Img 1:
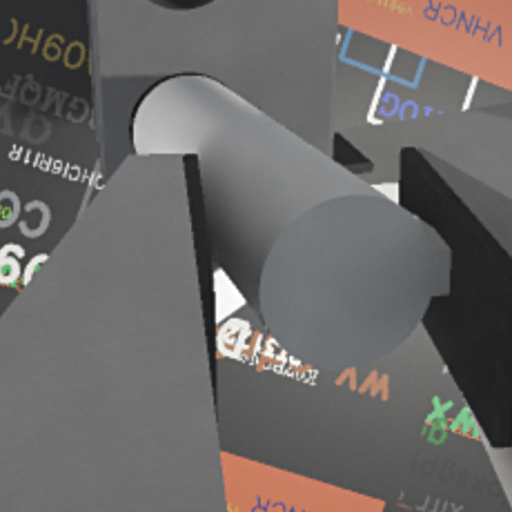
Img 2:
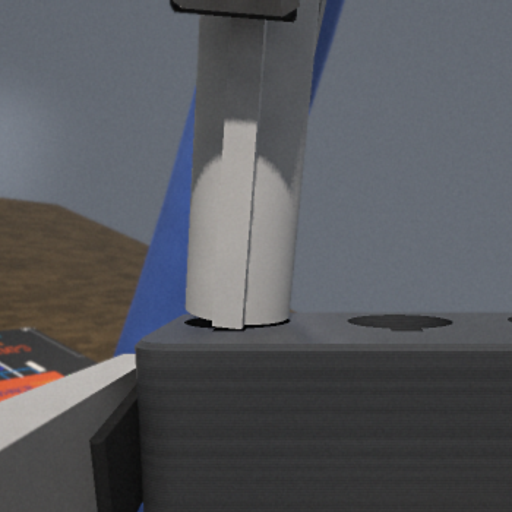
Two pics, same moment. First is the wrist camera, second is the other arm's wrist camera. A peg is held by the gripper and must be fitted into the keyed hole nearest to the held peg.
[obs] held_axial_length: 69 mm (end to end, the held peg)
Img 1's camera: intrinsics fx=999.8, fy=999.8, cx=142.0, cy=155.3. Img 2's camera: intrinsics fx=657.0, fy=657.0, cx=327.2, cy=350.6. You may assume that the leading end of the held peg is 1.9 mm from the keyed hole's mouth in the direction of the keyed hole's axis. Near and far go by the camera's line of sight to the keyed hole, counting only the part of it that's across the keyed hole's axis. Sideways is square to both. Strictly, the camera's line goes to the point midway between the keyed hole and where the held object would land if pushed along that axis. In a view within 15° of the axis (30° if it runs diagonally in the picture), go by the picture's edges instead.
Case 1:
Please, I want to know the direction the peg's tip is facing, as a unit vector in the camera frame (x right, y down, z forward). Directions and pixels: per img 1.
[-0.19, -0.25, 0.95]
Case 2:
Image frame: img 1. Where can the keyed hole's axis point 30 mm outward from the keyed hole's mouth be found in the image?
(213, 199)
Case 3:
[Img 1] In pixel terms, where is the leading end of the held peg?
(188, 130)
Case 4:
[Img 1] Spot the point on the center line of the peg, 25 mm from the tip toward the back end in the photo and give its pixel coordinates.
(230, 170)
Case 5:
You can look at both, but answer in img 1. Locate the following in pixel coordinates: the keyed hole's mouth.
(186, 127)
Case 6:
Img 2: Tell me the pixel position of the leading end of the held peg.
(237, 310)
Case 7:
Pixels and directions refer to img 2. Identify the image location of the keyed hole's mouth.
(238, 321)
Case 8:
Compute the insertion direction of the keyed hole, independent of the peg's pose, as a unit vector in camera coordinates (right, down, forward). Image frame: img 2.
[0.00, 0.98, 0.18]
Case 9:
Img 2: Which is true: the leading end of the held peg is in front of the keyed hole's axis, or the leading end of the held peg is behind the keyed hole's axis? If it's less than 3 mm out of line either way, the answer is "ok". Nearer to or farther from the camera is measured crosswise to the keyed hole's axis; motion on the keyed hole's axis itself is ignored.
ok
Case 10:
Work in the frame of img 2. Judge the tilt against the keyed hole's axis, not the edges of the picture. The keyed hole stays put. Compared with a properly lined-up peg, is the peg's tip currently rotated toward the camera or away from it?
The tip is rotated 7° away from the camera.
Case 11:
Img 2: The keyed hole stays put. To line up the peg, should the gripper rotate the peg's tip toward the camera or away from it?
Rotate the tip 7° toward the camera.
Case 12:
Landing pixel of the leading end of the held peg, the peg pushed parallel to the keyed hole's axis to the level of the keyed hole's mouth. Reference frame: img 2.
(238, 321)
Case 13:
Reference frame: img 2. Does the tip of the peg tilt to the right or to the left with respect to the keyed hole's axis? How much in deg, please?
Left, 5°
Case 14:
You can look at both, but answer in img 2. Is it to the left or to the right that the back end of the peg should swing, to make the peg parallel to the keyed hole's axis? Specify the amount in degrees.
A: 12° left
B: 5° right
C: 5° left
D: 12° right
C
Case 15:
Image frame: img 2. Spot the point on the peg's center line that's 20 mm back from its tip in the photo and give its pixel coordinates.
(246, 198)
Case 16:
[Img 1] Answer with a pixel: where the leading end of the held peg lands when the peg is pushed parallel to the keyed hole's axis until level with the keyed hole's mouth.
(187, 127)
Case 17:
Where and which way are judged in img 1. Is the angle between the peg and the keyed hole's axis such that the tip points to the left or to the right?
Left
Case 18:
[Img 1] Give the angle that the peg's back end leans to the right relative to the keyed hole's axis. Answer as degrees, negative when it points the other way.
8
